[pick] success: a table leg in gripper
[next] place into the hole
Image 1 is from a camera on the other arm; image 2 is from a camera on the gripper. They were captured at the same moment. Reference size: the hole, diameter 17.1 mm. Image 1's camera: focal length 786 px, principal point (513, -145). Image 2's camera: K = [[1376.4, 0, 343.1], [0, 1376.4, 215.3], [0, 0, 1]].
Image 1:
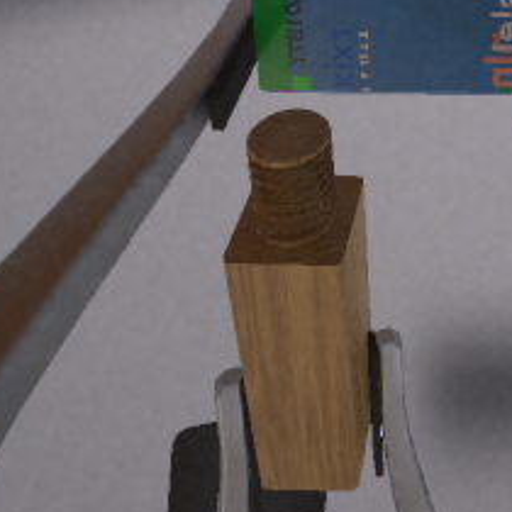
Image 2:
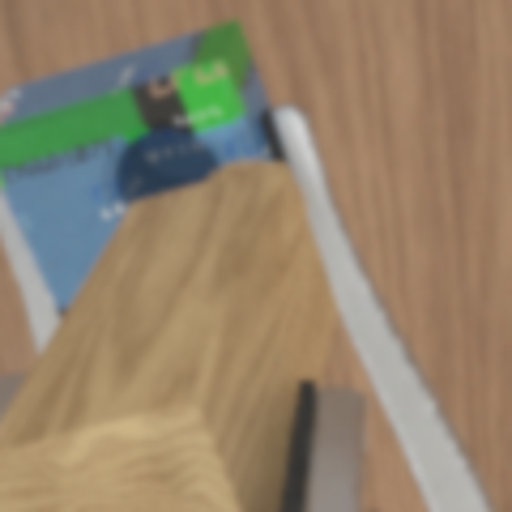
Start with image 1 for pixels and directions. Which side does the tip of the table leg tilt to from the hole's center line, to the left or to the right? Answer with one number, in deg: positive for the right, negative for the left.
-1

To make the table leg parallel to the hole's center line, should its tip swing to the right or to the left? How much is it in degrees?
Right, 1°

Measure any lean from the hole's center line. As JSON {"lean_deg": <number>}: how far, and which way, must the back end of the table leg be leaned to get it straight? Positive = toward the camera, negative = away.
{"lean_deg": 6}

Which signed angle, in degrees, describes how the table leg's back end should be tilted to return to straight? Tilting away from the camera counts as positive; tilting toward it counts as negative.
-6°
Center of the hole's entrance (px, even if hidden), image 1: (372, 47)
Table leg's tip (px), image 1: (288, 133)
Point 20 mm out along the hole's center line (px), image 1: (377, 143)
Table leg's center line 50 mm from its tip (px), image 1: (308, 327)
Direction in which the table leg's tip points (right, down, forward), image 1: [0.01, -0.94, -0.35]
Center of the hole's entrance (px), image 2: (167, 183)
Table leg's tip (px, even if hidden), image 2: (254, 208)
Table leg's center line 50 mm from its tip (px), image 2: (193, 360)
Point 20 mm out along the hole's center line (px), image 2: (144, 240)
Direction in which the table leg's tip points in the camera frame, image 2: [0.07, -0.34, 0.94]
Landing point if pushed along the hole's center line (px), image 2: (266, 160)
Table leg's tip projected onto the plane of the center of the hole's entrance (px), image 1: (282, 48)

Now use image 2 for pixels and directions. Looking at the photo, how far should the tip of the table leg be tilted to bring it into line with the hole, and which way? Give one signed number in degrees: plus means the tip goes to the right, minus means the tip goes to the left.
-3°

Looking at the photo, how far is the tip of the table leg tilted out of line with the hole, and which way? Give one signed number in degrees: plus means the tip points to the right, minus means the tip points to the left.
3°

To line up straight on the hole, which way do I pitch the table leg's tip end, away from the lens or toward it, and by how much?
Toward the lens, 5°

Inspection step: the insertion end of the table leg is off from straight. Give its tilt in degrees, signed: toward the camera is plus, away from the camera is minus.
-5°
